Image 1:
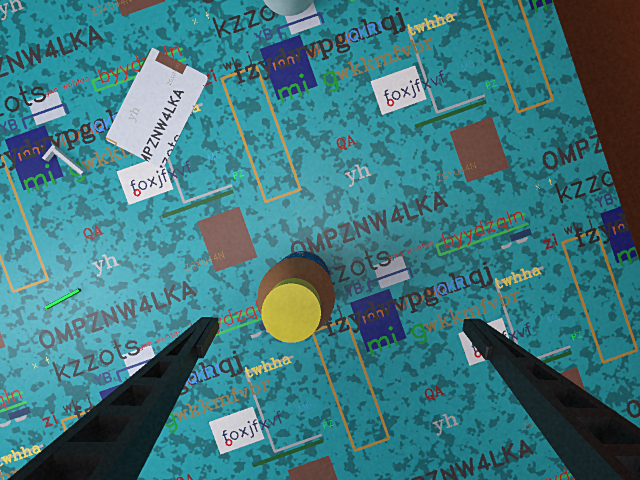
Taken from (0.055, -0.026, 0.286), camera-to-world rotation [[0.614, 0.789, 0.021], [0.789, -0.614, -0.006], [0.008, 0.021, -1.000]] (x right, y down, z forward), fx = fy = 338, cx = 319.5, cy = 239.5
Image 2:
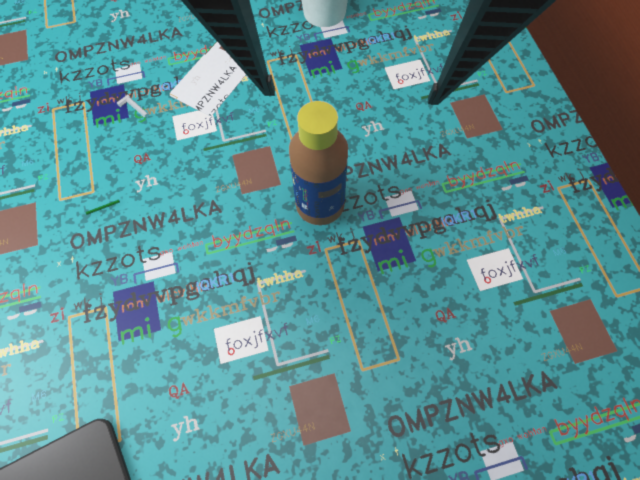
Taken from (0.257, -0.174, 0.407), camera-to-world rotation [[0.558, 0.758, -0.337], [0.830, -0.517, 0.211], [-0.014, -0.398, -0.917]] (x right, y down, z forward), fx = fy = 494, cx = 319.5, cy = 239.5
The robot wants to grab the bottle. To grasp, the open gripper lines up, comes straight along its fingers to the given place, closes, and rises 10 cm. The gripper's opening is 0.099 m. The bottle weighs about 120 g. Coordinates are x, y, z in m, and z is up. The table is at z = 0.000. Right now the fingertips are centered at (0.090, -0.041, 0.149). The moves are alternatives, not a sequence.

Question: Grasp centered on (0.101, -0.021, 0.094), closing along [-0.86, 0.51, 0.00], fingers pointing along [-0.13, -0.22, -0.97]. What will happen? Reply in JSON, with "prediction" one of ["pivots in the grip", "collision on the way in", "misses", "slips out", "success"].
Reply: {"prediction": "misses"}

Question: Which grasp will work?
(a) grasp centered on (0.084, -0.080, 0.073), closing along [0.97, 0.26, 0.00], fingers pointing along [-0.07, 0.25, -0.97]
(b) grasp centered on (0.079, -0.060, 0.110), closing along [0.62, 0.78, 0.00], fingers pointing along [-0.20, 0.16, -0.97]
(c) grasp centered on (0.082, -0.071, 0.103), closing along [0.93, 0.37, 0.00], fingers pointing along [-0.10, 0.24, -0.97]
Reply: (b)

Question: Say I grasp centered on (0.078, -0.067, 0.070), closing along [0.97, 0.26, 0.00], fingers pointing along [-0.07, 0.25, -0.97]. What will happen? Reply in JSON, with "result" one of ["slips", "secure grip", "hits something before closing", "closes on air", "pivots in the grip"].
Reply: {"result": "secure grip"}

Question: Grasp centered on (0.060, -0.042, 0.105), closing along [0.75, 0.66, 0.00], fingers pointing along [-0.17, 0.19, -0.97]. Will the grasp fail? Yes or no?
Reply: Yes

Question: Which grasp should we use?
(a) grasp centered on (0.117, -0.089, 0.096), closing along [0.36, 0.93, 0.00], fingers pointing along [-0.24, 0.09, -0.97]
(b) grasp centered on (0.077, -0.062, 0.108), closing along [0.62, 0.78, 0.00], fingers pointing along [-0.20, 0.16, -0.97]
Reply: (b)
